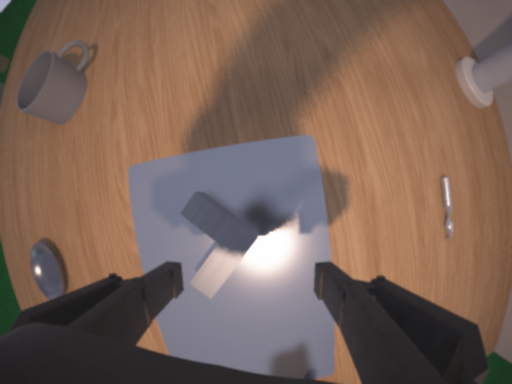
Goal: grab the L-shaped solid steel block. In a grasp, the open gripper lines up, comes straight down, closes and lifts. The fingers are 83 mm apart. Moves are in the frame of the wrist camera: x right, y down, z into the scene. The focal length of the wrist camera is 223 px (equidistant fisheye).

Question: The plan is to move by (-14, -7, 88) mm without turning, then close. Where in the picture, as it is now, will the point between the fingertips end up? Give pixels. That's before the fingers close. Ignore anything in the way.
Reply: (236, 238)

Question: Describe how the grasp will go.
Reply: It's held firmly, and lifts cleanly.

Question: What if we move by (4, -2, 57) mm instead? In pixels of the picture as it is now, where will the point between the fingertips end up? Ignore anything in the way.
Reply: (253, 251)

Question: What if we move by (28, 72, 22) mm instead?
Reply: (283, 344)

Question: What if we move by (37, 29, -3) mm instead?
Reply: (304, 318)

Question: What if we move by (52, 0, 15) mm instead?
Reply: (323, 268)

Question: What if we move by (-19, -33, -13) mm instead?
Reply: (210, 230)

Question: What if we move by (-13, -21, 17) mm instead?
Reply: (228, 240)

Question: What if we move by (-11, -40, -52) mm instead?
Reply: (210, 231)

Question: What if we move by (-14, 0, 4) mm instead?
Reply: (225, 276)
